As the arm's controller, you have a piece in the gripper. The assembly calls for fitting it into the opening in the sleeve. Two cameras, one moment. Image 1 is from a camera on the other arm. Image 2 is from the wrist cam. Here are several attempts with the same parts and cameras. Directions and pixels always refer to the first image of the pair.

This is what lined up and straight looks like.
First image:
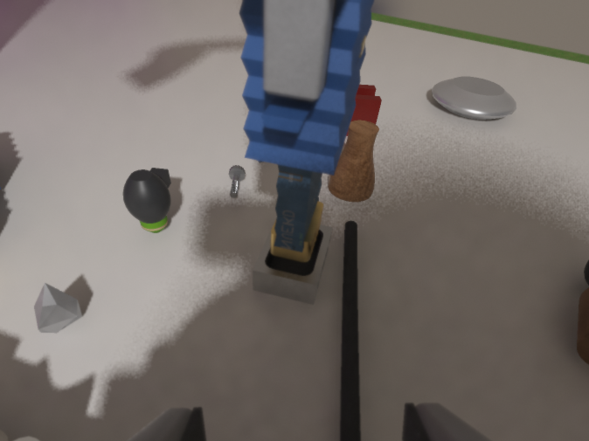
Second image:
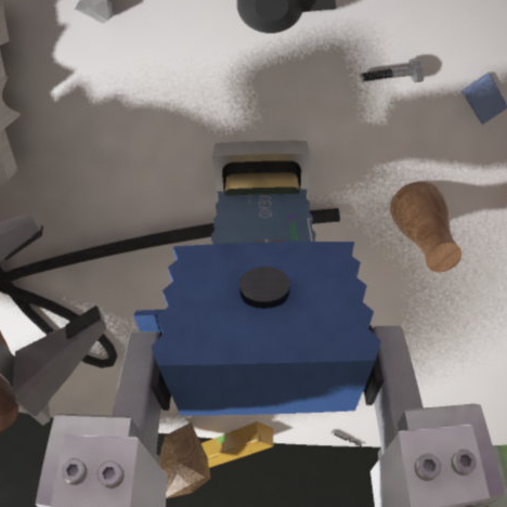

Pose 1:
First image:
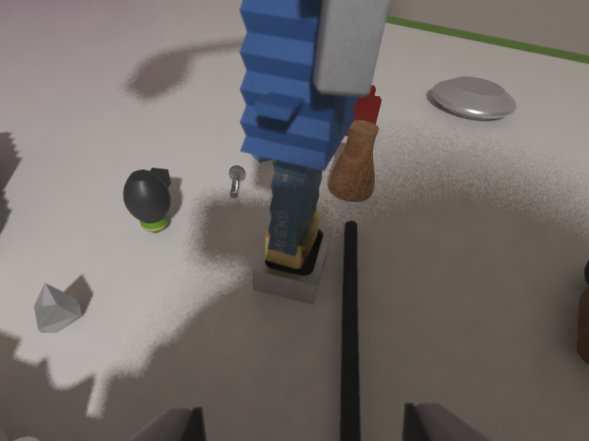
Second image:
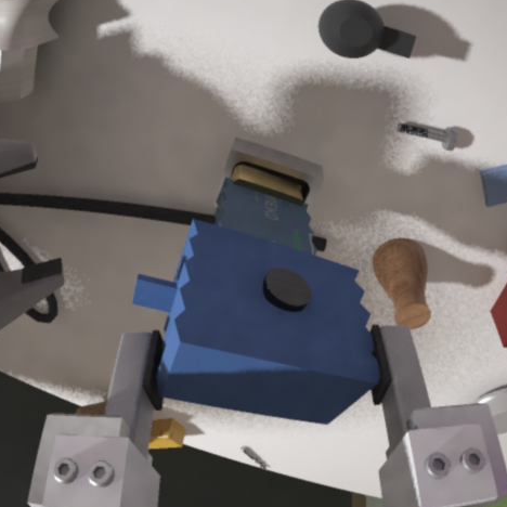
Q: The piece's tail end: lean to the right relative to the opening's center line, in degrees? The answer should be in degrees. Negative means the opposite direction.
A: +1
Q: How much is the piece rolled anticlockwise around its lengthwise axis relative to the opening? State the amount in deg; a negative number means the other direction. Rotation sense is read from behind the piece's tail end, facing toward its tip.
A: -4
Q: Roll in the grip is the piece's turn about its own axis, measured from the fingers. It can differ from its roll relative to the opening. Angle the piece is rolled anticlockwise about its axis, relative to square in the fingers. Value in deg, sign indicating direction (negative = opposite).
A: -23
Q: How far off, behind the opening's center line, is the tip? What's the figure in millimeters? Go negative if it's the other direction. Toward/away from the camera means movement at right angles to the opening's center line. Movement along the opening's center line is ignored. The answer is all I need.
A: -1.9
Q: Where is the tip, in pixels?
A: [291, 247]
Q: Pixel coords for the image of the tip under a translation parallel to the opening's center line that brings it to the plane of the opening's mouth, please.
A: [291, 249]

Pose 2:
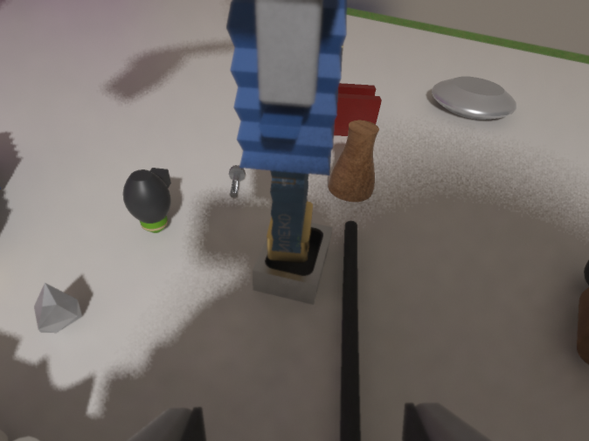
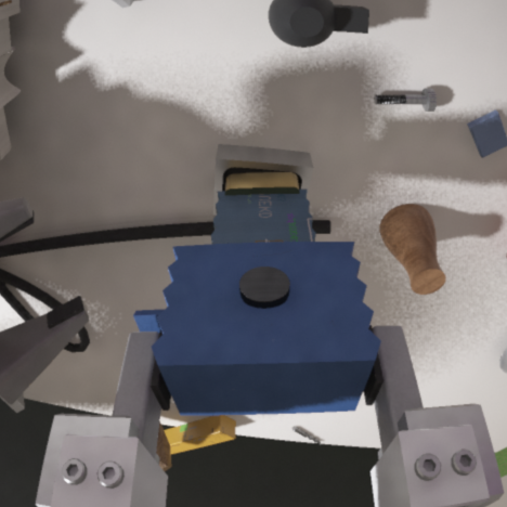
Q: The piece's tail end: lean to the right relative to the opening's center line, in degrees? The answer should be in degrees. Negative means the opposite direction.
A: -2
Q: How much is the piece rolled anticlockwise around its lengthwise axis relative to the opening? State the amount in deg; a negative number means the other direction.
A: +8
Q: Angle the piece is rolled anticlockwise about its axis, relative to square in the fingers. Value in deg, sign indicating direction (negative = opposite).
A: 0
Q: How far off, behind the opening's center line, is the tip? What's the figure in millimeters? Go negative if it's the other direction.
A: +0.6
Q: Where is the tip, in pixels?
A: [290, 241]
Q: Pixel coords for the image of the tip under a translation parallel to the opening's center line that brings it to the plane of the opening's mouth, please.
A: [289, 245]

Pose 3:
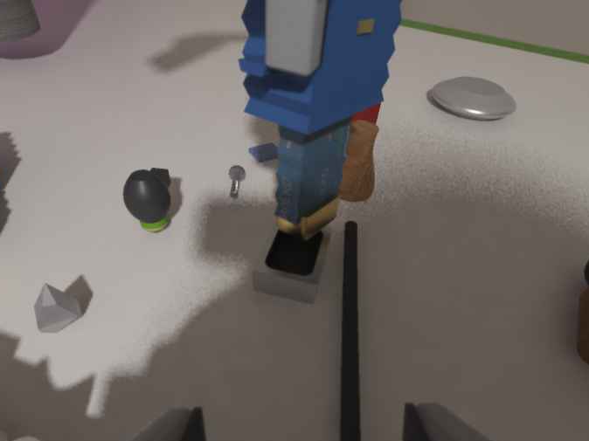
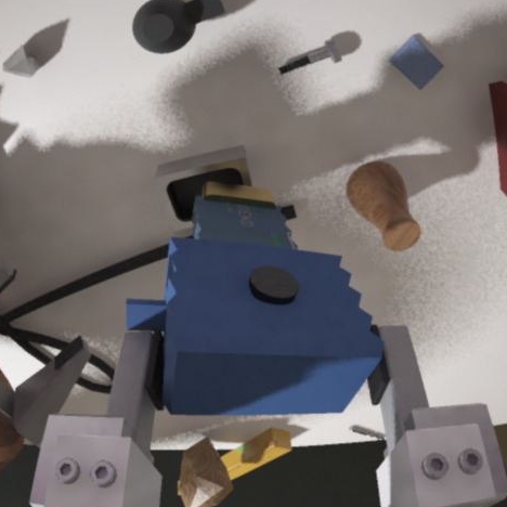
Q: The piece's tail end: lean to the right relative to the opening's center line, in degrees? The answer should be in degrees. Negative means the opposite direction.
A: -1
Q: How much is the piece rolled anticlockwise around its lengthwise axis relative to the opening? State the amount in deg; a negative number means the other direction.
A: -24
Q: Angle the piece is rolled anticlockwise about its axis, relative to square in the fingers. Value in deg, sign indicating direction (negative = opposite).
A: -15
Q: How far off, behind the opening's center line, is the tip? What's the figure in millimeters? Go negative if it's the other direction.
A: +10.4
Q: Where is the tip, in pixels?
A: [306, 222]
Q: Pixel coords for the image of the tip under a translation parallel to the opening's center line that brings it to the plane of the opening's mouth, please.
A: [305, 232]

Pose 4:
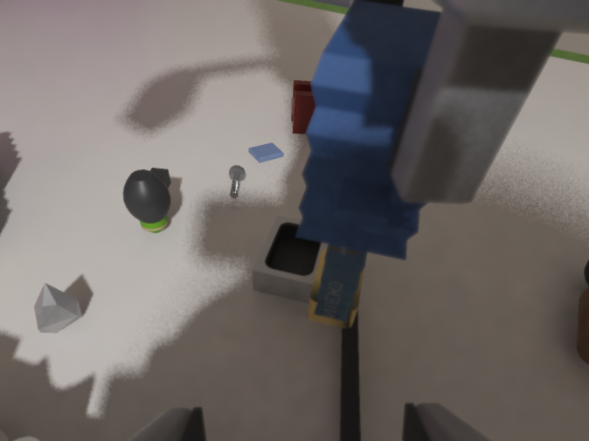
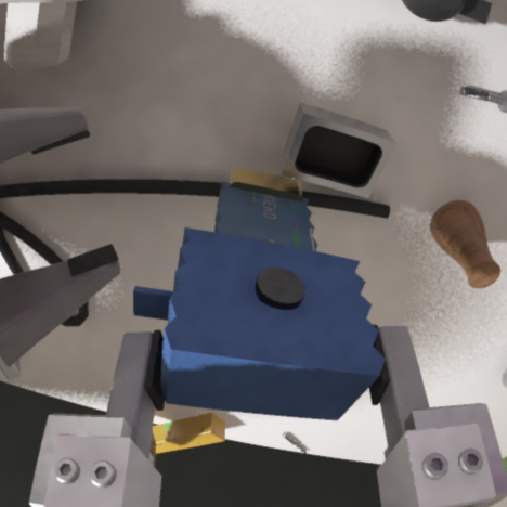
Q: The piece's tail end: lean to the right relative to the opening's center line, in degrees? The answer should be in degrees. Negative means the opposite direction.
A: 0
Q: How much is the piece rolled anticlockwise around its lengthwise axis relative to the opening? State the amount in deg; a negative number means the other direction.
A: +1
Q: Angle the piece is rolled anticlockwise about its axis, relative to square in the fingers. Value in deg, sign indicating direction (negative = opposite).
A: -15
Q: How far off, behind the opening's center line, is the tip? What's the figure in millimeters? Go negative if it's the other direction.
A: -26.3
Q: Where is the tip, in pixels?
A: [333, 297]
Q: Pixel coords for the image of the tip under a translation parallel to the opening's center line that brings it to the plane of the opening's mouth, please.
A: [333, 300]

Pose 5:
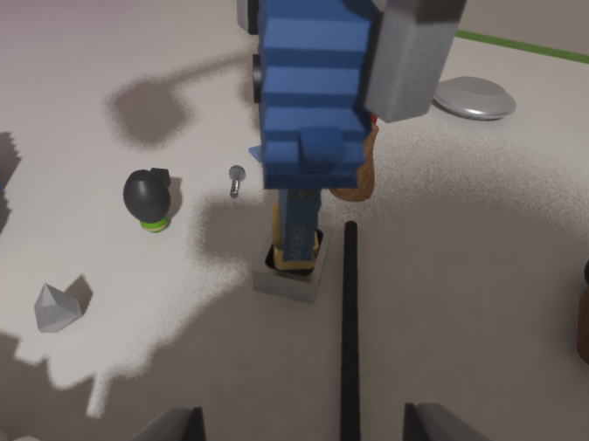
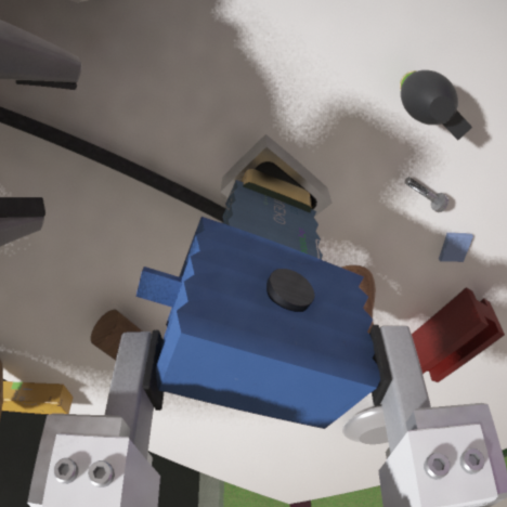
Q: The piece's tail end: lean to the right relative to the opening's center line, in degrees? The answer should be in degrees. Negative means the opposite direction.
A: 0
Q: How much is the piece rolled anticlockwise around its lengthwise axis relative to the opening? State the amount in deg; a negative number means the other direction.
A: +20
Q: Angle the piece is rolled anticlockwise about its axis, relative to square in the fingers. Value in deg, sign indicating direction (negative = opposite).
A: -25
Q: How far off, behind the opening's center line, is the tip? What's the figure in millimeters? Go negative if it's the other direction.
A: -3.8
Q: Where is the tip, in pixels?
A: [292, 246]
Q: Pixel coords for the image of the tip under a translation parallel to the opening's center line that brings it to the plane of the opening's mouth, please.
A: [291, 252]
